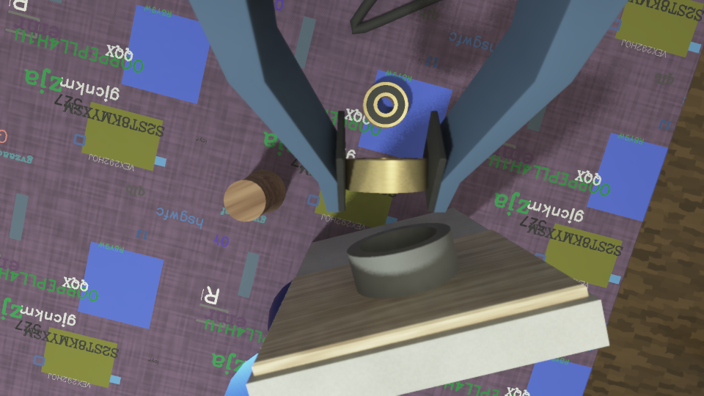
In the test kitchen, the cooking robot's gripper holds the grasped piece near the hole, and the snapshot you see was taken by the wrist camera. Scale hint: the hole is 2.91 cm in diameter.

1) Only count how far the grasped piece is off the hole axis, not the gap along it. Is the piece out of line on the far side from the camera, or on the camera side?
On the camera side, 5.2 mm.

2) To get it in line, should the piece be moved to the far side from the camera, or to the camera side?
To the far side from the camera, 5.2 mm.

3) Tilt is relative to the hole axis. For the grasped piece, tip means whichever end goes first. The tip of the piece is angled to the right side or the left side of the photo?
It is angled to the left side.

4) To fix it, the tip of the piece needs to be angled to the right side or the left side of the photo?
It needs to be angled to the right side.

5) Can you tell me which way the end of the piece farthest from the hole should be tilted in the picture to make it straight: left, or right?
Left
